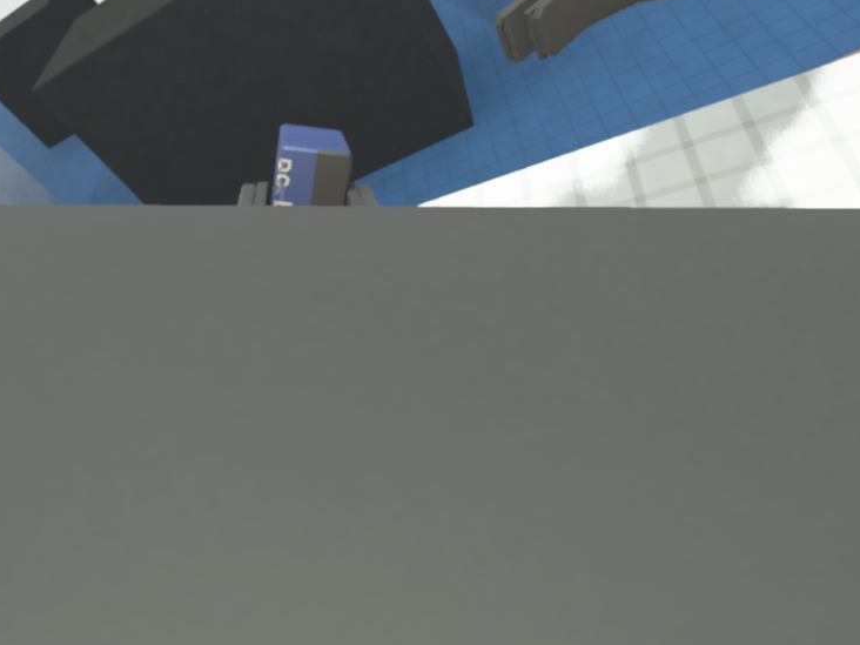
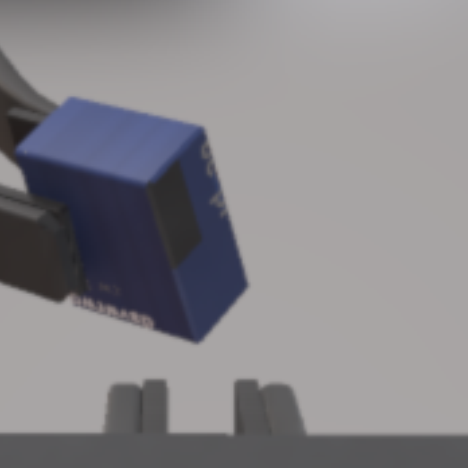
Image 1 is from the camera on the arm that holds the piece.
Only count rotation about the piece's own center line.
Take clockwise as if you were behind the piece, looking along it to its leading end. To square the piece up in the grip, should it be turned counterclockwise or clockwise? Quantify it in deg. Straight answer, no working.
Counterclockwise, 7°

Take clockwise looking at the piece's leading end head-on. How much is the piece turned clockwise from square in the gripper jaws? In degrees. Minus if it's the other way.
-7

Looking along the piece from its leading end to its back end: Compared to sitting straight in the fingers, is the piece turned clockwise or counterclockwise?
Counterclockwise

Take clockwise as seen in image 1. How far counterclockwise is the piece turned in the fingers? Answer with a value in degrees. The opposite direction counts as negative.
-7
